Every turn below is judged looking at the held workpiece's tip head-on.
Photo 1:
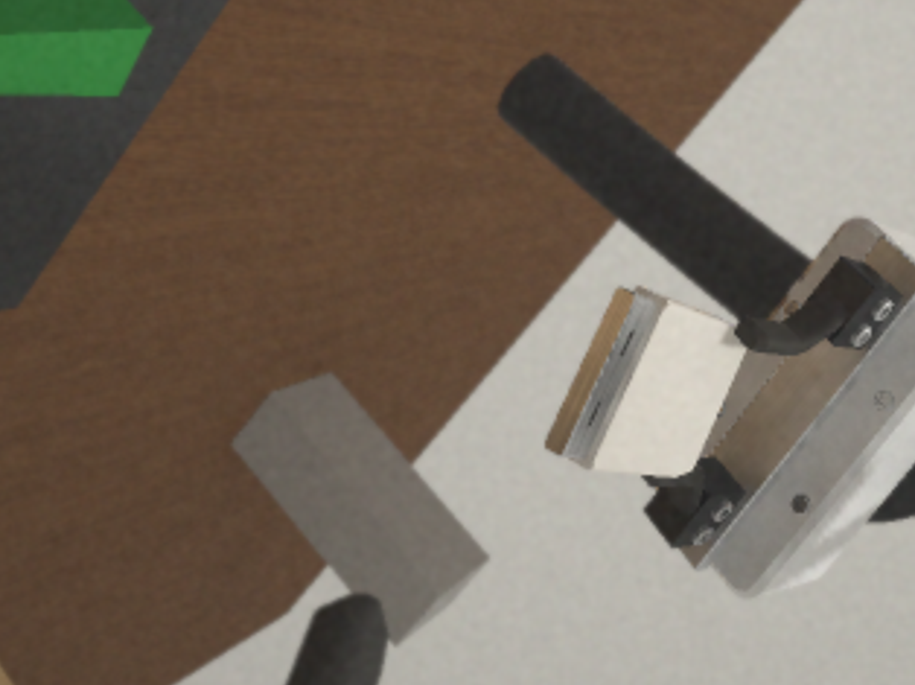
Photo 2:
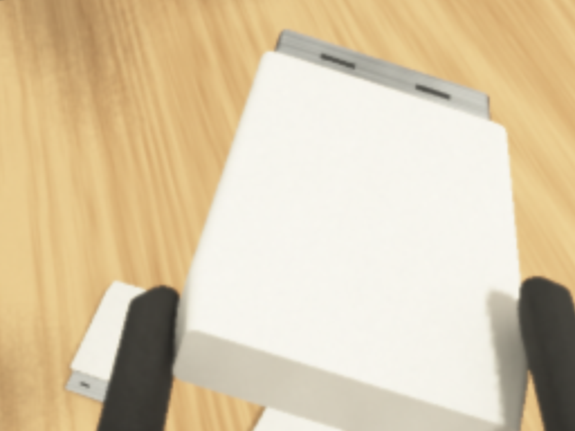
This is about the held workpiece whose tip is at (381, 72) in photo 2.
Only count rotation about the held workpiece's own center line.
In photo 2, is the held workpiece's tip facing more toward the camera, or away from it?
Away

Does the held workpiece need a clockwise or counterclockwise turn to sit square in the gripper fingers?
Clockwise
